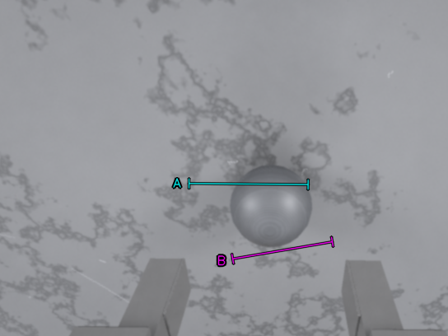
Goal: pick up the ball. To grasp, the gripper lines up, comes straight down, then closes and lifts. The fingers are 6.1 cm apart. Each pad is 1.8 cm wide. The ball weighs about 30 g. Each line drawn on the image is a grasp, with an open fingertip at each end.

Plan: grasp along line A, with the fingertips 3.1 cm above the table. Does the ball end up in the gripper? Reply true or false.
false
